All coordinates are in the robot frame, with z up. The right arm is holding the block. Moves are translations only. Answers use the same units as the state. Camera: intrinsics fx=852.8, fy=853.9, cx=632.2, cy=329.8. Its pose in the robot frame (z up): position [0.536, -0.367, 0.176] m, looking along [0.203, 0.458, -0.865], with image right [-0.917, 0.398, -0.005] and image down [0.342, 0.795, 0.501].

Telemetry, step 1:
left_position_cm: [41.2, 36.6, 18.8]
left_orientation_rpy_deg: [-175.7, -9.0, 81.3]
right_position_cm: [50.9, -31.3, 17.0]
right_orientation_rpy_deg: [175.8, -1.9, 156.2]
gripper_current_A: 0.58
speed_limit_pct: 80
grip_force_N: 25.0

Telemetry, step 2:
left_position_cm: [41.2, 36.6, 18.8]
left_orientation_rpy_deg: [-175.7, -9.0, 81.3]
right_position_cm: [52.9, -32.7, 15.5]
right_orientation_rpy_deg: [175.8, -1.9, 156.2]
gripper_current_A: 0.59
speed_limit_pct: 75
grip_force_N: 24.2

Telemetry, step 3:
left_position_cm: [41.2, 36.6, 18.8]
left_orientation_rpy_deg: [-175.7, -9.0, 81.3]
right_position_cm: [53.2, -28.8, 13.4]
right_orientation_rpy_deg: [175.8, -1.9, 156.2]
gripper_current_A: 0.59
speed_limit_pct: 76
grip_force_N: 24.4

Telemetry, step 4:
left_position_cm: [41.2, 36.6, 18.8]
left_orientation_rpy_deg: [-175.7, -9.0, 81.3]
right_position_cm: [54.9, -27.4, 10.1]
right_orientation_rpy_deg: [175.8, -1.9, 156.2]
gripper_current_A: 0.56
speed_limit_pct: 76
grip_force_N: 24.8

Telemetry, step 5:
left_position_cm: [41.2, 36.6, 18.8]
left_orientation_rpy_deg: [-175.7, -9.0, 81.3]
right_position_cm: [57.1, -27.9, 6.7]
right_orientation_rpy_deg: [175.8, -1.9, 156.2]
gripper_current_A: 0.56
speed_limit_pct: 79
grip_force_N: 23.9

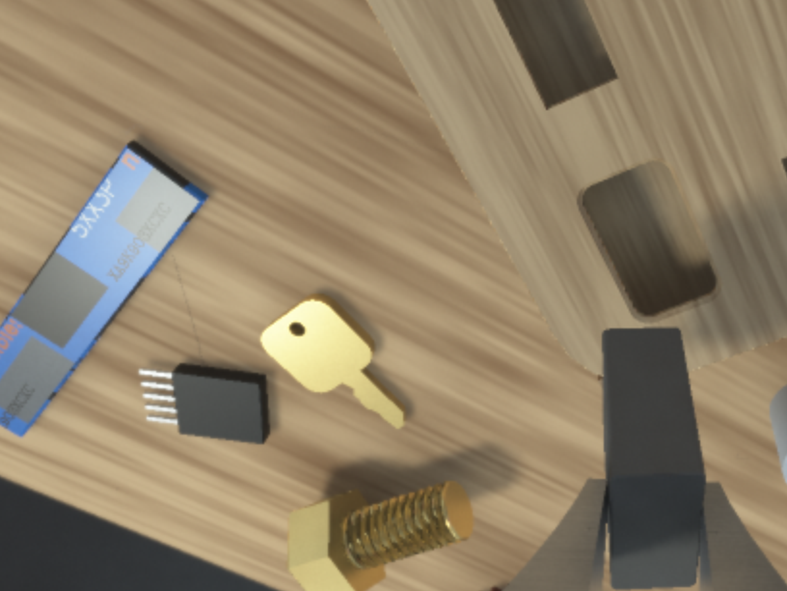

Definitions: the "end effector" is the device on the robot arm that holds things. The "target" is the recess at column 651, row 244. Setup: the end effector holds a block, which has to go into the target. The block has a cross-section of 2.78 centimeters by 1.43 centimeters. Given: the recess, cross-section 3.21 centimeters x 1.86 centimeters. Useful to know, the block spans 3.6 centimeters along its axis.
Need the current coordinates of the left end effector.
[41.2, 36.6, 18.8]
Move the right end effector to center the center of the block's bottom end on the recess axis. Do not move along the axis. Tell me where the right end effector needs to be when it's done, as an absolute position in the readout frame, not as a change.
[56.2, -29.5, 6.7]
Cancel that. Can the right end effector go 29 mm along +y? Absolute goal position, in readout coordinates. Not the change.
[57.1, -25.0, 6.7]
